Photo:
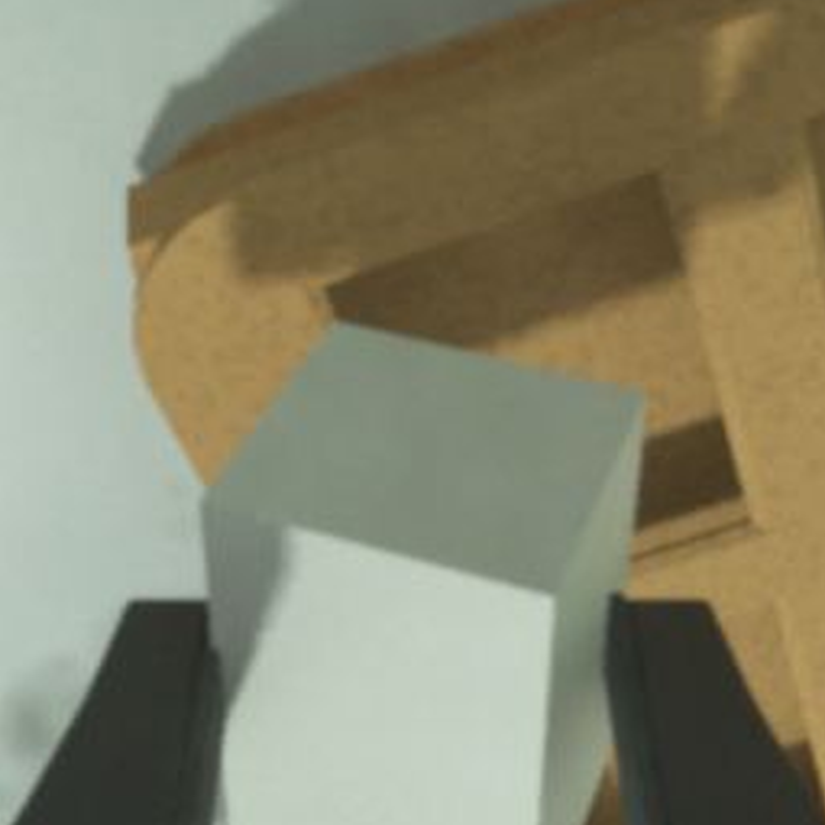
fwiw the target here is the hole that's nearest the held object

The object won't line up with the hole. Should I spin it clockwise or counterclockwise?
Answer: Spin it 18° counterclockwise.
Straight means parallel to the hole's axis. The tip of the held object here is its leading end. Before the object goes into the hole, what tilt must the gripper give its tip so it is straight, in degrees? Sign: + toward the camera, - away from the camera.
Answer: +10°
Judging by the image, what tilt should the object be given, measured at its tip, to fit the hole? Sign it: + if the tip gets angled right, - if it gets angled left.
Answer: -28°
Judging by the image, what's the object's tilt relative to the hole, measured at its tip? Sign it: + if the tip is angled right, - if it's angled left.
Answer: 28°
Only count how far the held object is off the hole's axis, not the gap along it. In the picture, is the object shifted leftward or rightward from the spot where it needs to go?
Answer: It's shifted leftward.
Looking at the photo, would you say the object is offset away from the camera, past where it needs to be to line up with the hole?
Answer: No
